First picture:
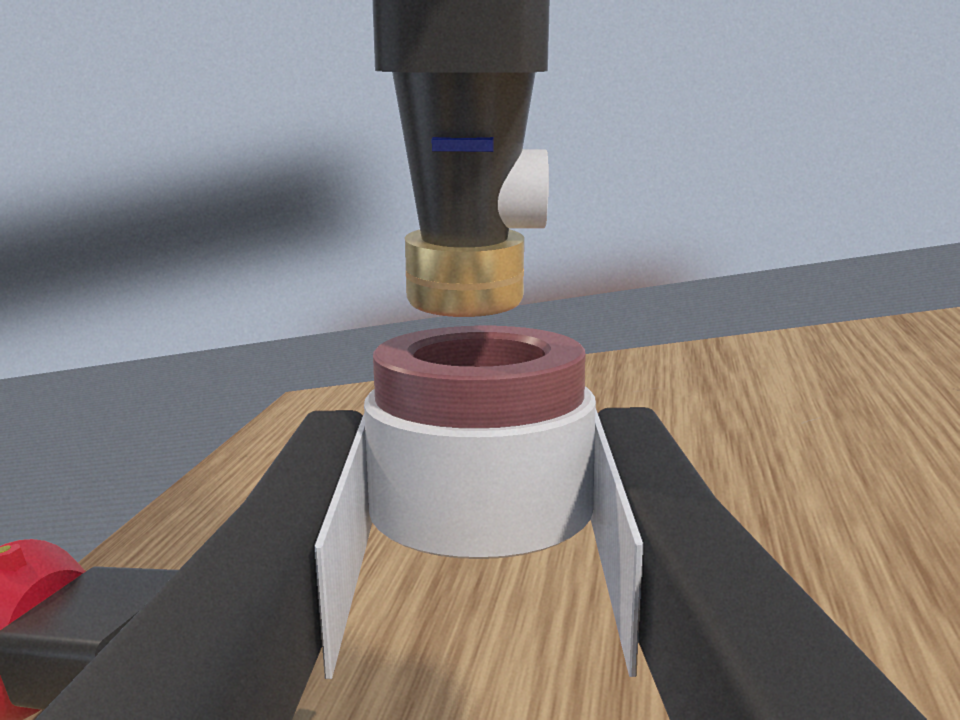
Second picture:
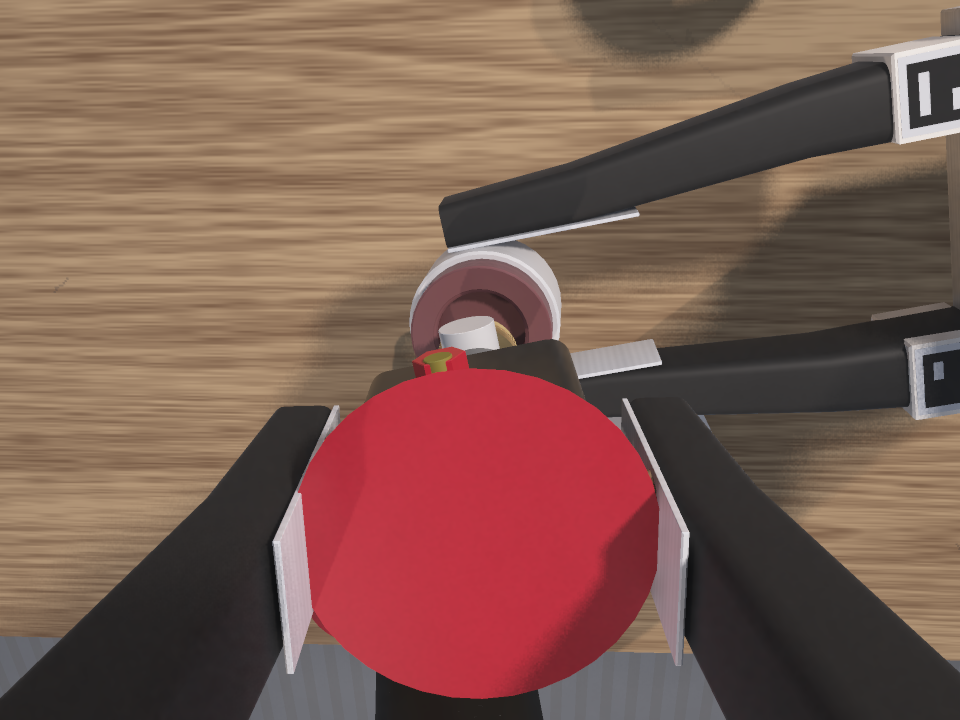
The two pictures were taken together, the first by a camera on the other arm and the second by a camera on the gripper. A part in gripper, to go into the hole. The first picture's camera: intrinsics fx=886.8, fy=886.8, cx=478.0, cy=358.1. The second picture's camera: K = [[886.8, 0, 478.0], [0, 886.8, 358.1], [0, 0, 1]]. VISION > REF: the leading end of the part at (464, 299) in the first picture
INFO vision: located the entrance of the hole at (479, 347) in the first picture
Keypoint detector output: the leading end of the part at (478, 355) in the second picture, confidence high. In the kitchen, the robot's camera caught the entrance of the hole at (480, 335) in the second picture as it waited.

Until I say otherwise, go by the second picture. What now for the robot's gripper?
Tilt the part's back end 4.9° left and 3.7° away from the camera, pivoting on its tip. Shift the part 1.8 mm toward the camera. Then push it straight in.
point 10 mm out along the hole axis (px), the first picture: (478, 276)
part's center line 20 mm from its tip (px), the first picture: (464, 150)
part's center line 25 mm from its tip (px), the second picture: (477, 398)
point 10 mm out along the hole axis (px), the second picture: (475, 351)
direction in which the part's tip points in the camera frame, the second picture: [0.00, -0.30, 0.95]
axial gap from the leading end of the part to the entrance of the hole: 6.7 mm
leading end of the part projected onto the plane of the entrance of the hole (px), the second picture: (481, 344)
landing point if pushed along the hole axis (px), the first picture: (465, 347)
